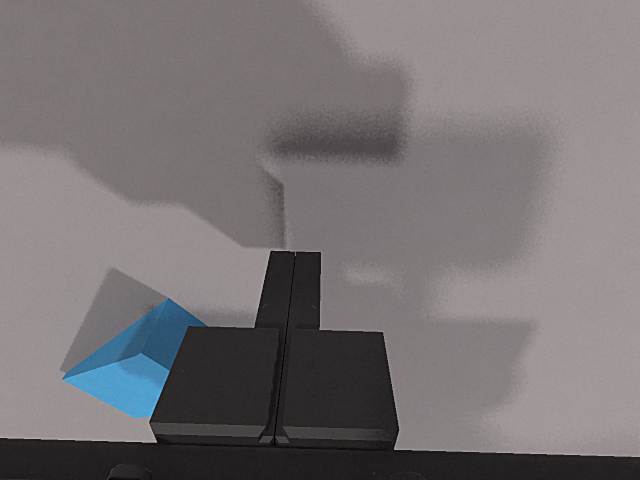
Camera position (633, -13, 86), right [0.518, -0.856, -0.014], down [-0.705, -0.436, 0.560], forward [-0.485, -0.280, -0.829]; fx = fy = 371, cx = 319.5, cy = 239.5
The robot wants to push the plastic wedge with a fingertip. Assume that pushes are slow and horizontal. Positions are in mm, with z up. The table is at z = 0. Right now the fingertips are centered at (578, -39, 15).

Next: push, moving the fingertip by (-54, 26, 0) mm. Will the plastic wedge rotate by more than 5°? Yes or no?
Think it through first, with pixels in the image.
The push goes from (296, 282) to (133, 363).
In the image, it goes mostly left.
The center of mass is at (156, 371). Projected to the push's height, it's at (147, 392).
The push's line passes above the center of mass.
Pushing left, above the center of mass, turns it counterclockwise.
Answer: Yes
